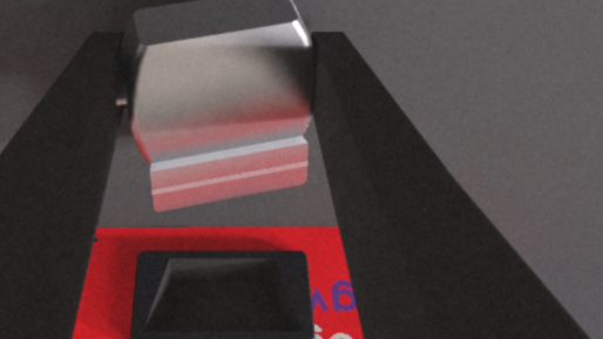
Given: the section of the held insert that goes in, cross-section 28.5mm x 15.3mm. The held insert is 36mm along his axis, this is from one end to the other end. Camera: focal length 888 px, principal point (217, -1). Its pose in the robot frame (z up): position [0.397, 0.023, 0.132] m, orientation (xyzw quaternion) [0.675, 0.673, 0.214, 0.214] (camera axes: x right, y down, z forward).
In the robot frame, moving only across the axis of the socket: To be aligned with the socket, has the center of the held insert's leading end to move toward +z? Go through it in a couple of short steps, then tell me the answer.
Move to the right ≈ -0.1 mm, along [0.00, 1.00, 0.01]
Move further from the camera ≈ -5.8 mm, along [0.00, 0.01, -1.00]
z: -0.1 × 0.01 + -5.8 × -1.0 = 5.8 mm
=> Yes
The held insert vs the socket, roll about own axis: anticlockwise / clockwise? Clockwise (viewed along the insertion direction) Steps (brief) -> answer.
Across its leading end, its midline runs from (153, 182) to (290, 157)
Matched to the socket, that would run from (152, 171) to (293, 167)
So it's rolled about 12° anticlockwise
=> Anticlockwise
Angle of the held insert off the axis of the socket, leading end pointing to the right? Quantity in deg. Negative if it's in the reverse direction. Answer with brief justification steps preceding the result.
Leading end at (222, 169)
30 mm back along its center line: (216, 45)
If it were straight, that would be at (223, 45)
The difference has a component of 6.4 px to the left
At about 5.87 px/mm, that's 6.4 / 5.87 = 1.1 mm
Its back end leans asin(1.1 / 30) = 2° that way, so its leading end points to the right
=> 2
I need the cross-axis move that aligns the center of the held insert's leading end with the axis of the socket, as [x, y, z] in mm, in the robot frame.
[0.0, -0.1, 5.8]
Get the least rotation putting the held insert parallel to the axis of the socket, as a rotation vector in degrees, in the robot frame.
[0, 0, -2]
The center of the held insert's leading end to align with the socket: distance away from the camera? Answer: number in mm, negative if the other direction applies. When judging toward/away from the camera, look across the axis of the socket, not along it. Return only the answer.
-5.8
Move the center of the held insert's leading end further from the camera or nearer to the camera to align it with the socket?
Nearer
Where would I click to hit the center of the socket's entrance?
(222, 293)
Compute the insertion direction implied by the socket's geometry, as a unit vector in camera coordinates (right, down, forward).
[0.00, 0.82, 0.58]
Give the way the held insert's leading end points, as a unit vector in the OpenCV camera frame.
[0.04, 0.81, 0.58]
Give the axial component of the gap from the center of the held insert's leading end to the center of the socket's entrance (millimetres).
29.8 mm
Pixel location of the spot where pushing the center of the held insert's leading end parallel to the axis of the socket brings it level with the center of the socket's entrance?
(222, 270)
